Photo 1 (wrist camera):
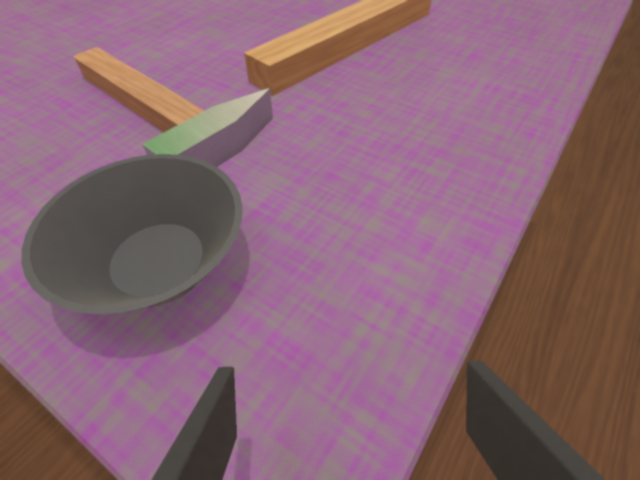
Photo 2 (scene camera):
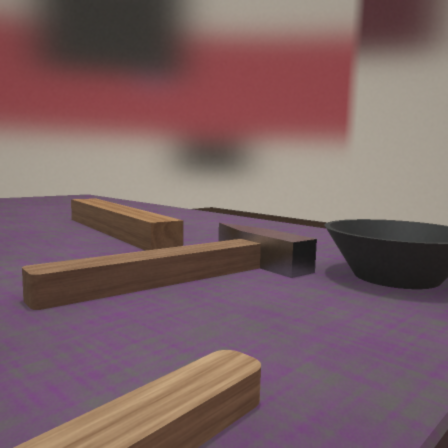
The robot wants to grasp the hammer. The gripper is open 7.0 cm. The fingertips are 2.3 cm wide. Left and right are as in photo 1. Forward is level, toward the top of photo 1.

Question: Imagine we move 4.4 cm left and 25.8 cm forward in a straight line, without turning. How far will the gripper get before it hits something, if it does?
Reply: All the way
